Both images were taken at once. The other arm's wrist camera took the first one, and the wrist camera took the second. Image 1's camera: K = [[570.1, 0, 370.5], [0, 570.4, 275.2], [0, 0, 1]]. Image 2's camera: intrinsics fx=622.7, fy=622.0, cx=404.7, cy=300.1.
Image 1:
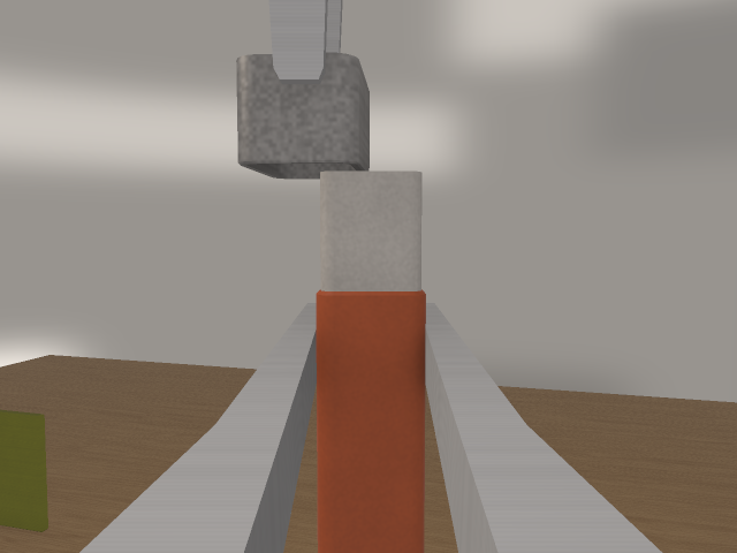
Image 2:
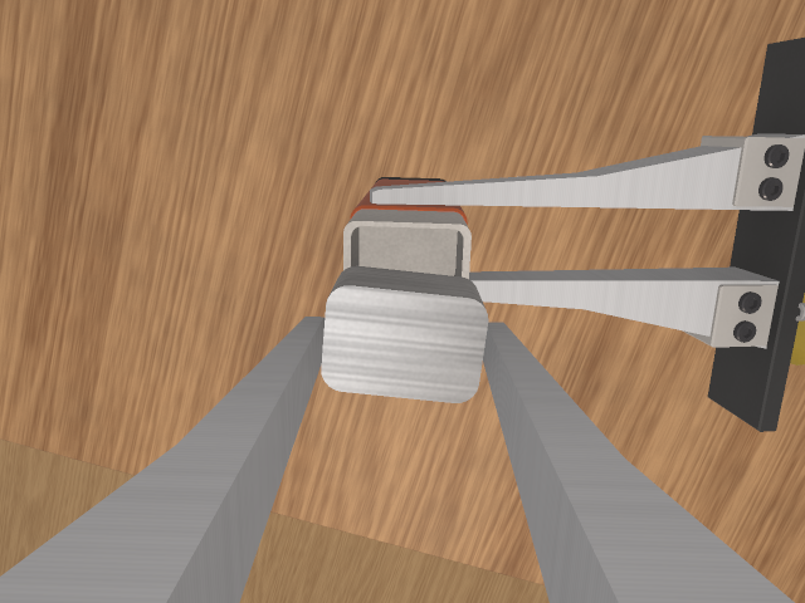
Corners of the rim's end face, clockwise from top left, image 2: (343, 220), (472, 224), (467, 306), (343, 302)
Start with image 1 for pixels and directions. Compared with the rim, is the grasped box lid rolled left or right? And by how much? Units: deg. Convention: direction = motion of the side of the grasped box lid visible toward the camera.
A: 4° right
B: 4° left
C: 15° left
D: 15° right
B
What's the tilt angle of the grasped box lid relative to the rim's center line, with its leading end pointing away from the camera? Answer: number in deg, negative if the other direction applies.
1
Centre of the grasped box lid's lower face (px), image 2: (404, 318)
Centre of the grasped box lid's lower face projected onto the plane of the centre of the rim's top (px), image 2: (404, 316)
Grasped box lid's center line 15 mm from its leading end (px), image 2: (403, 342)
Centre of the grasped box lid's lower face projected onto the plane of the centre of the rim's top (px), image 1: (310, 179)
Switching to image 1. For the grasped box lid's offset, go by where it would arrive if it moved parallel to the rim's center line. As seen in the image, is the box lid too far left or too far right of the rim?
Too far left
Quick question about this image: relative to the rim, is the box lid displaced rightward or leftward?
It's displaced leftward.
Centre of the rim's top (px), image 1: (370, 179)
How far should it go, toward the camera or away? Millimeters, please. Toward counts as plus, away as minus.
+0.6 mm
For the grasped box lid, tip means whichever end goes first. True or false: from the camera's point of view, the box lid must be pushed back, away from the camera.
False
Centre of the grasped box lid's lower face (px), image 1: (310, 171)
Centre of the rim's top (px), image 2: (406, 264)
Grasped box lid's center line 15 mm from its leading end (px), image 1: (309, 88)
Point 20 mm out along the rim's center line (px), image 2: (404, 287)
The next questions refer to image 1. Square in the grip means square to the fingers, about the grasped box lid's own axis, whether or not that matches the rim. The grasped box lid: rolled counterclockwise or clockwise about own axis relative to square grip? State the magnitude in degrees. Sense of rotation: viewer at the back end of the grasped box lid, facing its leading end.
Clockwise, 4°
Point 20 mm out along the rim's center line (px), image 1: (370, 68)
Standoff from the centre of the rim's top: 1.3 mm
